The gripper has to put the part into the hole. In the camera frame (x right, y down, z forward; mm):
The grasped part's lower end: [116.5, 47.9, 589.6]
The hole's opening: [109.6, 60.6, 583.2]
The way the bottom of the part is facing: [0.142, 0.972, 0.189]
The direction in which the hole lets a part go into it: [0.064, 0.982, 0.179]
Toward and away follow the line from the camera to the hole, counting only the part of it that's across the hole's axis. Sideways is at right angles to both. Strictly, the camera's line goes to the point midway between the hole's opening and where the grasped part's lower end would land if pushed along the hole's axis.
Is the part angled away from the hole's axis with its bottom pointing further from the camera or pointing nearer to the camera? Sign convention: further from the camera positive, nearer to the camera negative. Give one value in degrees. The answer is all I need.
+2
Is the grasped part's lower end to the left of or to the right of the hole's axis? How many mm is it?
6.0 mm right
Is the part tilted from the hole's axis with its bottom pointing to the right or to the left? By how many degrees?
4° right
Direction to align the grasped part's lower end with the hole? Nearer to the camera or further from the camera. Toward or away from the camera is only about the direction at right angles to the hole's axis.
nearer
